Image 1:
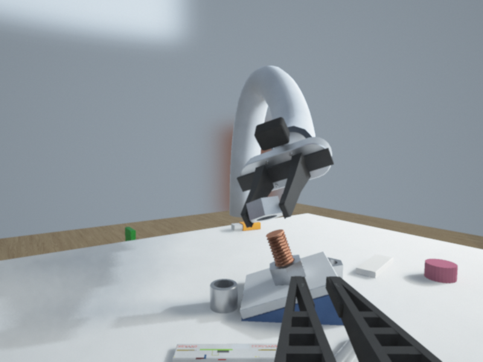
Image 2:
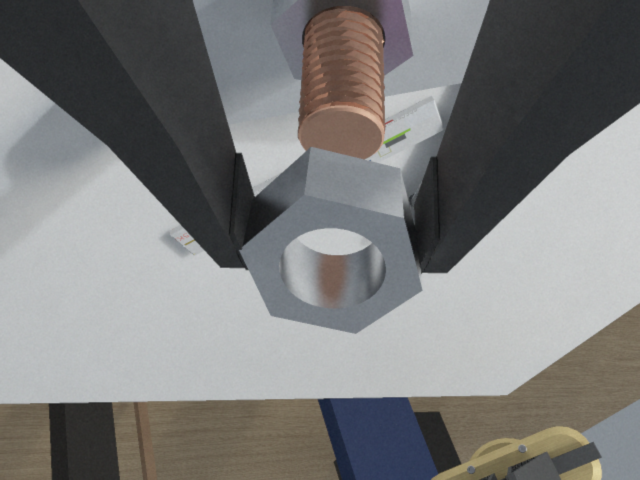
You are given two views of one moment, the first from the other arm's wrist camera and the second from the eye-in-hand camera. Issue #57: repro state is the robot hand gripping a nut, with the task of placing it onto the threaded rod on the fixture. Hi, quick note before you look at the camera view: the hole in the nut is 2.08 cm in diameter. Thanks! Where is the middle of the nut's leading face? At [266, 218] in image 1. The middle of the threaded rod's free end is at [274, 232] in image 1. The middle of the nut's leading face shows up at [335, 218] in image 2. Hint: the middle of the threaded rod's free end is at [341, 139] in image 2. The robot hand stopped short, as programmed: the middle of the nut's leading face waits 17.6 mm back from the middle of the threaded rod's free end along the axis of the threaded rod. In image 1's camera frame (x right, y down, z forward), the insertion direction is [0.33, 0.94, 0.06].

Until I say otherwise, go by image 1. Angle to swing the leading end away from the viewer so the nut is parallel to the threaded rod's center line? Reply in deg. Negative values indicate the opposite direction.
19
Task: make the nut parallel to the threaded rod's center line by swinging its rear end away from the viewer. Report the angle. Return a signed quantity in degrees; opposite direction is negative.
-19
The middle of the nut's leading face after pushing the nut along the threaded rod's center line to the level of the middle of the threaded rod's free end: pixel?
[272, 234]
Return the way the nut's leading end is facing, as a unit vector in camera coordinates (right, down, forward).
[0.21, 0.94, -0.27]
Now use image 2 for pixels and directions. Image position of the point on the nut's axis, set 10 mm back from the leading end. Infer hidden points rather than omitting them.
[333, 247]
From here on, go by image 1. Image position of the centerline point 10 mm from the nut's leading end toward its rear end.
[264, 208]
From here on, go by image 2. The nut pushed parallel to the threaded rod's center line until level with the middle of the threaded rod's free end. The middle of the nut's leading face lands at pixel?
[337, 154]
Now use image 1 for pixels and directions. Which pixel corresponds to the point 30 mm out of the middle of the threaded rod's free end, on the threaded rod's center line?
[265, 204]
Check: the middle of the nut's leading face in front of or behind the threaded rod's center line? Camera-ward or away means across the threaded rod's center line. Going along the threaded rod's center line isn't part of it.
In front
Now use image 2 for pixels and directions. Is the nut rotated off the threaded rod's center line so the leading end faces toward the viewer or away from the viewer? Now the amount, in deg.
20° away
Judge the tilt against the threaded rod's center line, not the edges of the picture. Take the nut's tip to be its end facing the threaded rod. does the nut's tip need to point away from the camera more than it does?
no
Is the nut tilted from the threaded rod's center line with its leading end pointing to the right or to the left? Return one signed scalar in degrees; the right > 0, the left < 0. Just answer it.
1
